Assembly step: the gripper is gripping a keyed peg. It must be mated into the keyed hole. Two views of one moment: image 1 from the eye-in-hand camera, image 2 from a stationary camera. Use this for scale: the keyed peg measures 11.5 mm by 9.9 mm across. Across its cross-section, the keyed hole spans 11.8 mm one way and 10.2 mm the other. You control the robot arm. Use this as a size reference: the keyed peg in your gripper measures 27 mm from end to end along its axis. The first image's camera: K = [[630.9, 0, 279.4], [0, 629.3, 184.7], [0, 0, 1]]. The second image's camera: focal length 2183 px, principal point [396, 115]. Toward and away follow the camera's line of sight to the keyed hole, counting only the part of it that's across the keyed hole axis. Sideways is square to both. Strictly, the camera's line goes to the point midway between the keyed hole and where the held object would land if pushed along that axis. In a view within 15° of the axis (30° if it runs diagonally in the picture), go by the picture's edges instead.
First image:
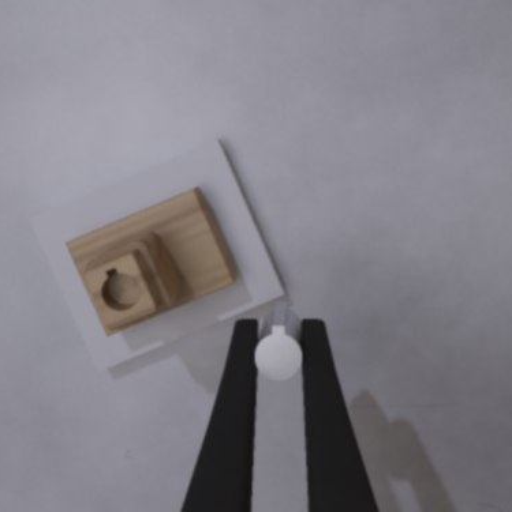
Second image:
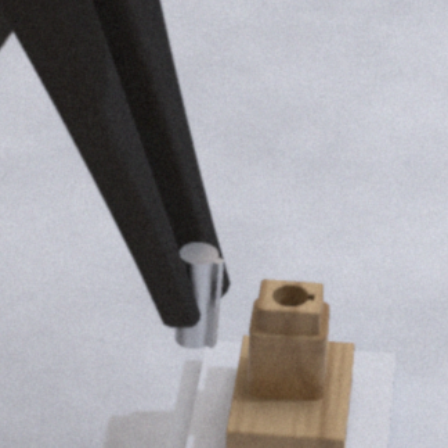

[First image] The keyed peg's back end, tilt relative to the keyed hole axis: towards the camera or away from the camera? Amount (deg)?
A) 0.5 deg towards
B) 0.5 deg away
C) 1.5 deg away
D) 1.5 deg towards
D

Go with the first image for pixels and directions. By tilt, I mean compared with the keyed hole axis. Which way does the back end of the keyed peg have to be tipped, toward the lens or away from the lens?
Away from the lens

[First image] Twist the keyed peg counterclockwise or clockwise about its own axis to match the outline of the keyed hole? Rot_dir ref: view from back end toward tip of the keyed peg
Counterclockwise

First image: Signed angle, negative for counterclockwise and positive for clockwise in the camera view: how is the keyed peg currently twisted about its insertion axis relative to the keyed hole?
22.9°

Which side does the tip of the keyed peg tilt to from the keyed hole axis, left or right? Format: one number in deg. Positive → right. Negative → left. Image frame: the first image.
+2.8
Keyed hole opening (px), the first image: [120, 292]
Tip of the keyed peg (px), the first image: [281, 327]
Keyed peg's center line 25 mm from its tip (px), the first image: [278, 354]
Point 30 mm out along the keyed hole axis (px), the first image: [87, 322]
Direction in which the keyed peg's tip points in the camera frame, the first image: [0.03, -0.01, 1.00]
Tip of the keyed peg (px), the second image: [192, 337]
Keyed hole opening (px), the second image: [290, 295]
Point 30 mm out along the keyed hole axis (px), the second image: [293, 206]
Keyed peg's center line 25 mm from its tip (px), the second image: [198, 259]
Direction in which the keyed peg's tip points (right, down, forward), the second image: [-0.11, 0.85, 0.51]
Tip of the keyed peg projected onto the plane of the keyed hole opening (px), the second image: [192, 373]
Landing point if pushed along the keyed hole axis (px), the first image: [281, 314]

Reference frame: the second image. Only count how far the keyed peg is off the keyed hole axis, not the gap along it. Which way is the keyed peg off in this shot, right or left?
It's off to the left.

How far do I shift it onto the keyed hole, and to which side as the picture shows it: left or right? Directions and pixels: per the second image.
26.3 mm to the right

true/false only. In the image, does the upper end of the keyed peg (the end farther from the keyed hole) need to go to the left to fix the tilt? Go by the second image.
true

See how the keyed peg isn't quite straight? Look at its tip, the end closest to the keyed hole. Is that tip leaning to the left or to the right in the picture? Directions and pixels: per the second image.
Left
